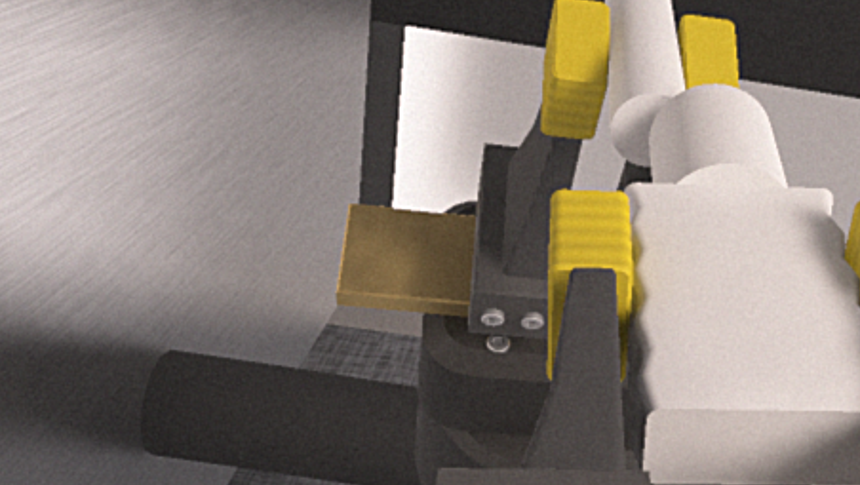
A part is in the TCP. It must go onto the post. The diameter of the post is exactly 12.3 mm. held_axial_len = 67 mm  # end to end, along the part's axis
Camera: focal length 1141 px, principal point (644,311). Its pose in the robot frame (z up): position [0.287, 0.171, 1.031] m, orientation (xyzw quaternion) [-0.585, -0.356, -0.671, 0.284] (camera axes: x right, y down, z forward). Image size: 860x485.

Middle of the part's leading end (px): (710,139)
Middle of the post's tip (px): (650,130)
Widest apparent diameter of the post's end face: 81 px
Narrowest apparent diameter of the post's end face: 72 px
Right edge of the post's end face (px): (691,124)
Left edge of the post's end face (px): (610,137)
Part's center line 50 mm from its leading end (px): (748,345)
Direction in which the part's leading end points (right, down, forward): [-0.04, -0.61, 0.79]
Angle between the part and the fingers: 3°
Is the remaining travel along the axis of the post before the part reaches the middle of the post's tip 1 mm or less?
Yes
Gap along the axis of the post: 0.5 mm
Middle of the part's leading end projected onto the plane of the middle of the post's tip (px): (709,137)
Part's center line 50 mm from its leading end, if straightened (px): (748,340)
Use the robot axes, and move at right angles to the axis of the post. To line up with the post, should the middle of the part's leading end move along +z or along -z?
-z
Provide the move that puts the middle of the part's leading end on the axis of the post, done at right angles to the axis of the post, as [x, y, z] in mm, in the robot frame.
[0.0, -0.7, -9.1]
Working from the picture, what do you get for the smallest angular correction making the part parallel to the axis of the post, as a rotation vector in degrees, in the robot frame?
[0, 0, -1]
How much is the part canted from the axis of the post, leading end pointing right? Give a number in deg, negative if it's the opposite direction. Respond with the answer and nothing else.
0
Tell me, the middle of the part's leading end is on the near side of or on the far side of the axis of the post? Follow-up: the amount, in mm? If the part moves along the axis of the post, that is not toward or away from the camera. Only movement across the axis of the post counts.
Far side, 2.7 mm
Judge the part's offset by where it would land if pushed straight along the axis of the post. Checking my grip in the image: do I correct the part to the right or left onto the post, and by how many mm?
Left, 8.7 mm
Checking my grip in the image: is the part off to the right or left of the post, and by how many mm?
Right, 8.7 mm
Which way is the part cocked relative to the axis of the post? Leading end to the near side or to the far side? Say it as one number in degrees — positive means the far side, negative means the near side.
-1
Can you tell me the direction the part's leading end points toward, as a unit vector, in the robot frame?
[-0.01, 1.00, -0.08]
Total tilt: 1°
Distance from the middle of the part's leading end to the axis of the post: 9.1 mm
